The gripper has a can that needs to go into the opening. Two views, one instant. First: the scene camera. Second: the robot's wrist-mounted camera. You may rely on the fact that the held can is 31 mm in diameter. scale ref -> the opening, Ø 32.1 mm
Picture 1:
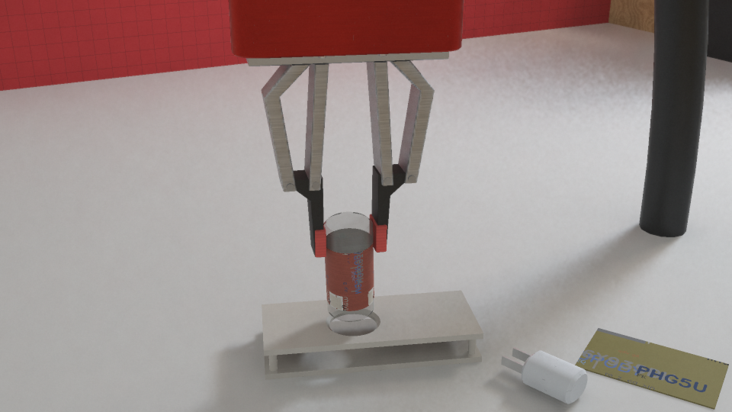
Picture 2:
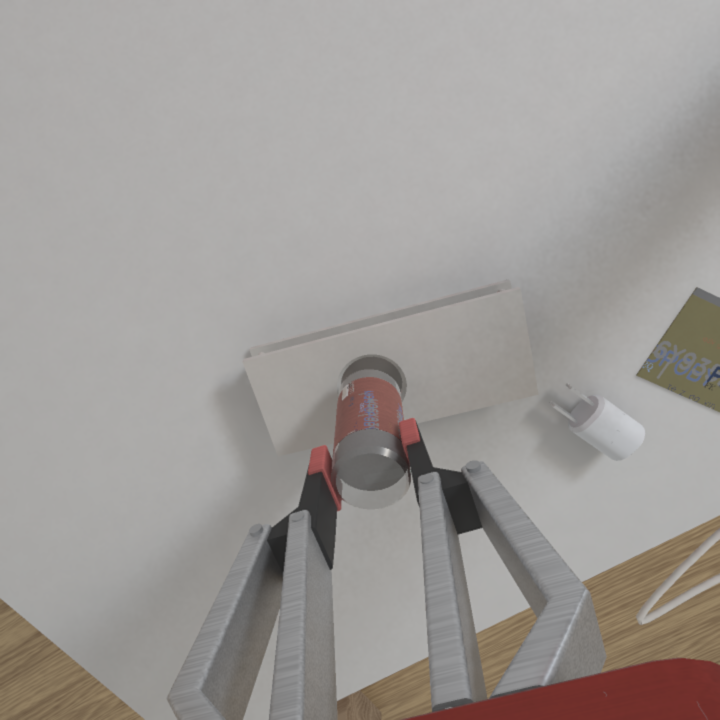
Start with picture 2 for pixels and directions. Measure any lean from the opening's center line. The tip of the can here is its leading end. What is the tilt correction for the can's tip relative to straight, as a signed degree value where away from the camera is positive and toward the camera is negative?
+5°
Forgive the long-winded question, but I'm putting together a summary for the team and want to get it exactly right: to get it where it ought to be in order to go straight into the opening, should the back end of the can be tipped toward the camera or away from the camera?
Toward
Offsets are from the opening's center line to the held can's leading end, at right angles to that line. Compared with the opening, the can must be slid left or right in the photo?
Right
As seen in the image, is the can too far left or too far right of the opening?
Too far left
